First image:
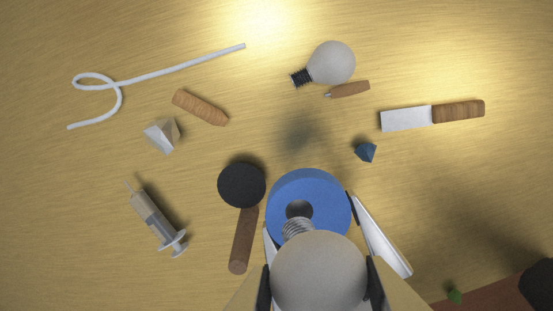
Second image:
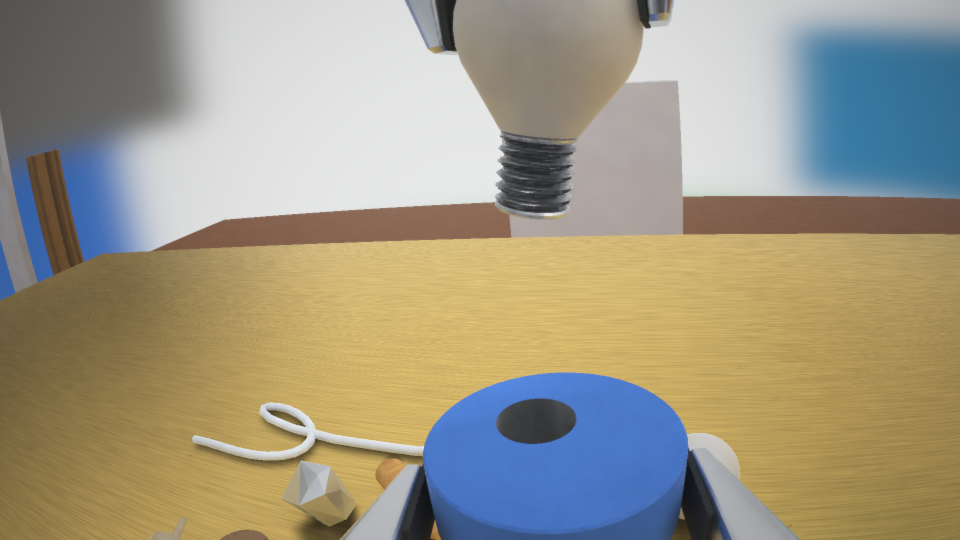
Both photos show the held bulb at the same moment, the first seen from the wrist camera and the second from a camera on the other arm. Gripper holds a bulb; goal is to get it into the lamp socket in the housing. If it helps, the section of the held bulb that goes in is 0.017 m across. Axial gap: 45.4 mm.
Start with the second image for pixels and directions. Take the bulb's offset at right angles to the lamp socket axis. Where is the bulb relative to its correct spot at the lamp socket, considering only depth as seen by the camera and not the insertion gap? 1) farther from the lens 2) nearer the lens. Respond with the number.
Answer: 1
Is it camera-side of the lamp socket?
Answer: No.
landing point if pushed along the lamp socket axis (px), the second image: x=545, y=389
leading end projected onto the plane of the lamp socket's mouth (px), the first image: x=295, y=193
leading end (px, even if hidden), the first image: x=297, y=230
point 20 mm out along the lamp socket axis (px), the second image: x=530, y=341
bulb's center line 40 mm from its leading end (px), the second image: x=548, y=23
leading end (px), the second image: x=532, y=209
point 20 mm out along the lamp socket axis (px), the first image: x=300, y=227
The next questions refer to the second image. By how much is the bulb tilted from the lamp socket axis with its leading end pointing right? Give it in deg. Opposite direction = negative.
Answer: -10
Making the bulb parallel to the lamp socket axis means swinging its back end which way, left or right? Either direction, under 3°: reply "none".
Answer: left
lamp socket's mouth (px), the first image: x=299, y=212
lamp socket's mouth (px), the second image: x=536, y=419
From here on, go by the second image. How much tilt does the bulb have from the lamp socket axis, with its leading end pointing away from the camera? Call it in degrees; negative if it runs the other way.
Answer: 3
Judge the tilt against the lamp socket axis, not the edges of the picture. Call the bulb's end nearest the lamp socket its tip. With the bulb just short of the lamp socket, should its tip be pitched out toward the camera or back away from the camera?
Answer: Out toward the camera
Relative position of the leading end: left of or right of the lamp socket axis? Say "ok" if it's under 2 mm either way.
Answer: right
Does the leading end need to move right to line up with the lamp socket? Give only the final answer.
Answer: no
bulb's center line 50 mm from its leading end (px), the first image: x=326, y=295
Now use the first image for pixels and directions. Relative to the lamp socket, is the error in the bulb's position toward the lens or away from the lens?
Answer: Toward the lens
